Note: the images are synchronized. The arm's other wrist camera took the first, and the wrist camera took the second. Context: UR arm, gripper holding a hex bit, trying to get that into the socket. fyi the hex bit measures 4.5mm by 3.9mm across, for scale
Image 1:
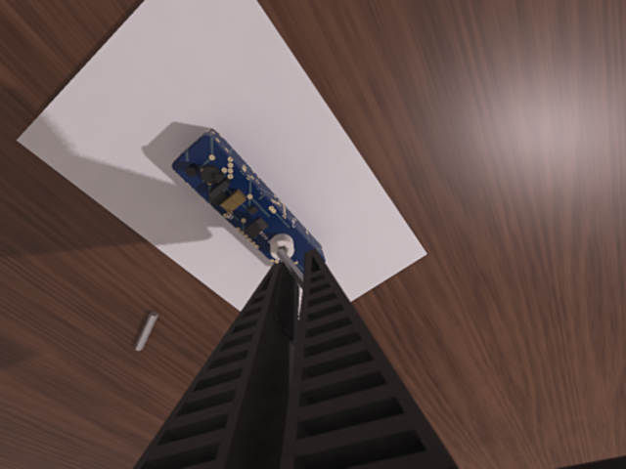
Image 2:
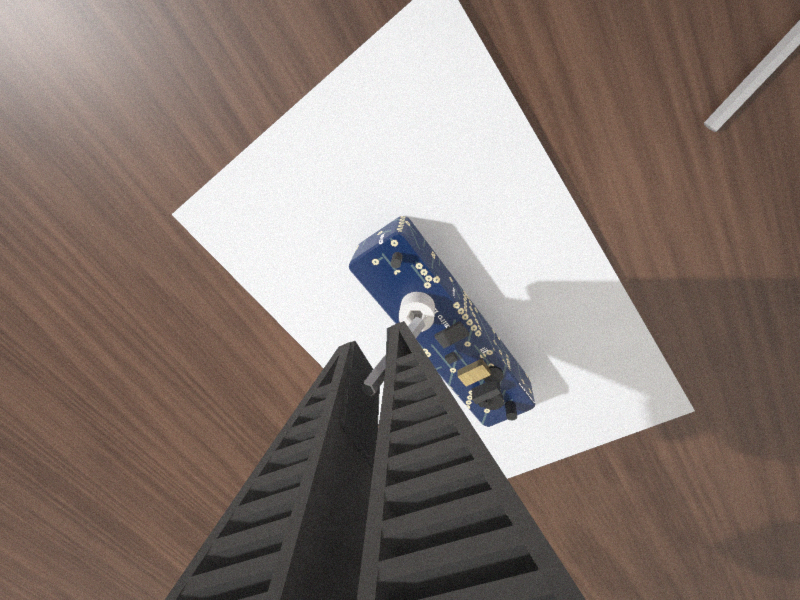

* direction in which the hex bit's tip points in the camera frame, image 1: [-0.45, -0.43, 0.79]
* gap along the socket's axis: 2.1 mm
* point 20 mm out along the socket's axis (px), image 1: (283, 277)
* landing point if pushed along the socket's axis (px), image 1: (280, 250)
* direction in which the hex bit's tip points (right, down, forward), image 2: [0.44, -0.49, 0.75]
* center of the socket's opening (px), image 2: (416, 317)
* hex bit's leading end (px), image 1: (280, 252)
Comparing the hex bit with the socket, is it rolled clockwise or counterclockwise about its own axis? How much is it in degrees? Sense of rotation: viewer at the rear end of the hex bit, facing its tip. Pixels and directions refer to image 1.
12° clockwise
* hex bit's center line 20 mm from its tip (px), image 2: (388, 361)
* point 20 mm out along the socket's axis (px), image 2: (410, 358)
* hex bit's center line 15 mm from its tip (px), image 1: (293, 269)
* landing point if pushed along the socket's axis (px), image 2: (419, 318)
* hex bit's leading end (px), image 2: (419, 322)
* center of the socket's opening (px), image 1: (282, 250)
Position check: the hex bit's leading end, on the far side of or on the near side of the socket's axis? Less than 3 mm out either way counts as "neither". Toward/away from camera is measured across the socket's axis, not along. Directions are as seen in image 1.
neither
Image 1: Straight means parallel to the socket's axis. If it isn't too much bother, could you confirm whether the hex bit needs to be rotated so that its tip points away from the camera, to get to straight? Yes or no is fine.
No
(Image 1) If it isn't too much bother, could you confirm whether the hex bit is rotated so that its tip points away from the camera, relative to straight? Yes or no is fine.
Yes
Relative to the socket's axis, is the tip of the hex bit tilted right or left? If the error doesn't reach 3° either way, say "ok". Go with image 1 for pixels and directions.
left
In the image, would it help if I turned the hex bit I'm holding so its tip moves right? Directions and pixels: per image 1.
Yes
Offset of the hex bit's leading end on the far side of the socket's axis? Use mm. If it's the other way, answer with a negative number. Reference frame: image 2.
0.3
